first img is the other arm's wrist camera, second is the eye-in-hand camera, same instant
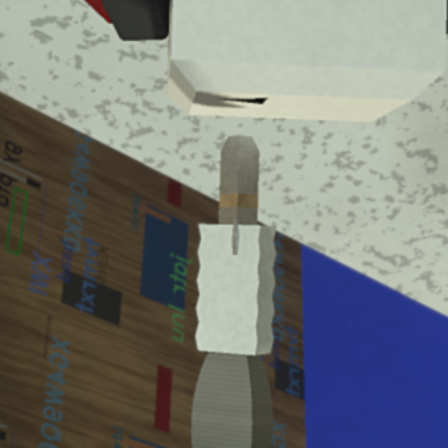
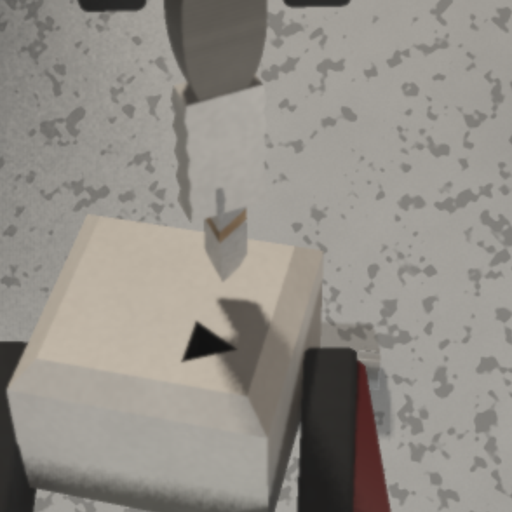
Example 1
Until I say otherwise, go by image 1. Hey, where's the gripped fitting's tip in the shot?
(240, 136)
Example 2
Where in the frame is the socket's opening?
(249, 100)
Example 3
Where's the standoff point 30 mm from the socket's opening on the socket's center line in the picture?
(240, 413)
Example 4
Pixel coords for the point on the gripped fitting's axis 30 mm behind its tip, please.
(231, 430)
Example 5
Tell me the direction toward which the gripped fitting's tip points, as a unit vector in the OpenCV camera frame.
[0.03, -1.00, -0.01]
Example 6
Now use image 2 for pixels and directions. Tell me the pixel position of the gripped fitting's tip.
(225, 271)
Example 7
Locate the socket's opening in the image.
(205, 343)
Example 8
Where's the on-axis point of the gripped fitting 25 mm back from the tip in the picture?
(217, 55)
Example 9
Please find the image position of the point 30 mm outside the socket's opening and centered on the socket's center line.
(191, 84)
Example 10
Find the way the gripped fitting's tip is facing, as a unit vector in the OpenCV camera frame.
[0.05, 0.69, 0.73]
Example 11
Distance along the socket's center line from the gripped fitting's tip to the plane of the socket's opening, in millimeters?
3 mm
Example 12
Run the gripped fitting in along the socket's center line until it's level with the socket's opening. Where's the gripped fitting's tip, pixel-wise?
(225, 292)
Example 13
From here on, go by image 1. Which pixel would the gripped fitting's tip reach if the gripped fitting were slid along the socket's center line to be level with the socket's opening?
(240, 108)
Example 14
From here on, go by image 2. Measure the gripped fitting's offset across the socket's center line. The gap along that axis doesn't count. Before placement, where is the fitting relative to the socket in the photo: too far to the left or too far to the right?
It's too far to the right.
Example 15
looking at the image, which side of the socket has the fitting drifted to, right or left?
right
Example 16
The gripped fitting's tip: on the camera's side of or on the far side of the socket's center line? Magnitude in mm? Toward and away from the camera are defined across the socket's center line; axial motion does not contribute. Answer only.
Far side, 6 mm
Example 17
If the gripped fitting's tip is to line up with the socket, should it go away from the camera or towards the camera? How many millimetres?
Towards, 6 mm
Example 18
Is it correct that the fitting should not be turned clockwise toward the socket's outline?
No
